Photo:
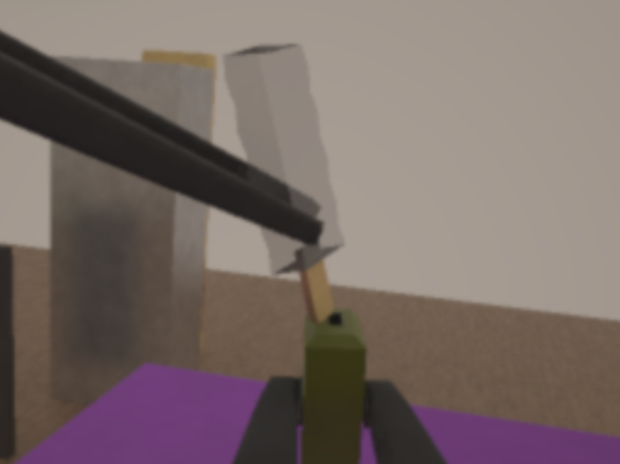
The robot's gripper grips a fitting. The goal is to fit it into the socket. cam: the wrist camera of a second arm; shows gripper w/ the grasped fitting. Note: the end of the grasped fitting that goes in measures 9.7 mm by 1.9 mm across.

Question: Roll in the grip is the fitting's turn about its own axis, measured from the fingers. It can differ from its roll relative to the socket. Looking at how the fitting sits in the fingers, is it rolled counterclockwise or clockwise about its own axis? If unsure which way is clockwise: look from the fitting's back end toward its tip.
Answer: clockwise
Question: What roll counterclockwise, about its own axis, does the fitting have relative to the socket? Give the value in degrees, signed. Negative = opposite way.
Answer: -23
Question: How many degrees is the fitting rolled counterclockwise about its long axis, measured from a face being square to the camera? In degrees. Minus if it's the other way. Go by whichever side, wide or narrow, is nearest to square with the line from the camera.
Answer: -25
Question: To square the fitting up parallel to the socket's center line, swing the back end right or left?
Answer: right
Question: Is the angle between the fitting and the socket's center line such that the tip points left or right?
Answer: right
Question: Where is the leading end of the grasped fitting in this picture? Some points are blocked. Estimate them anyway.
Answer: (322, 318)
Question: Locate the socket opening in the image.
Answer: (335, 318)
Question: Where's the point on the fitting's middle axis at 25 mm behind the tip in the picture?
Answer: (297, 204)
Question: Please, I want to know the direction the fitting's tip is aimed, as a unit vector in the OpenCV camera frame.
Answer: [0.23, 0.95, 0.23]
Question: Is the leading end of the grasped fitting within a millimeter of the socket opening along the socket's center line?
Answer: yes
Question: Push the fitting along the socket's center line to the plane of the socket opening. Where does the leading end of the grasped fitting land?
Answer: (322, 320)
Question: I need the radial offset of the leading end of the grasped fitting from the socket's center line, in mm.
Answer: 3.5
